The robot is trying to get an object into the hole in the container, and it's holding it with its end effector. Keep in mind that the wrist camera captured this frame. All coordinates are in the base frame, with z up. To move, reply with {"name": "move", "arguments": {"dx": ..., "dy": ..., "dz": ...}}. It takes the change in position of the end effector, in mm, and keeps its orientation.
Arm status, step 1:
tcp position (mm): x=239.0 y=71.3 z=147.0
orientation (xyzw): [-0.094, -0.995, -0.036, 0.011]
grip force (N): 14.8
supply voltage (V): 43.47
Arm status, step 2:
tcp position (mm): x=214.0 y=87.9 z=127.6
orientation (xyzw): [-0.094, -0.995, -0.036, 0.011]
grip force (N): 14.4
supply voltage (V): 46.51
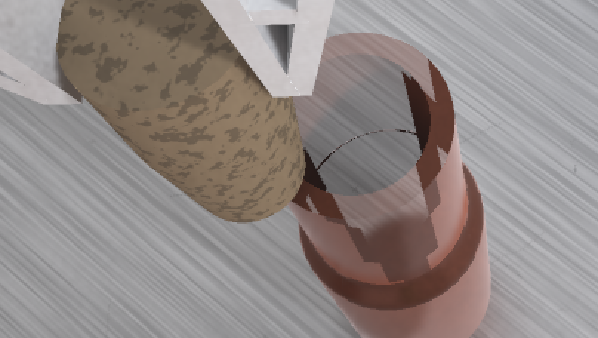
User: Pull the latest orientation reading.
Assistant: [-0.094, -0.995, -0.036, 0.011]
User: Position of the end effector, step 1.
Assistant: x=239.0 y=71.3 z=147.0
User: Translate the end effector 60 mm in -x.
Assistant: {"name": "move", "arguments": {"dx": -60.0, "dy": 0.0, "dz": 0.0}}
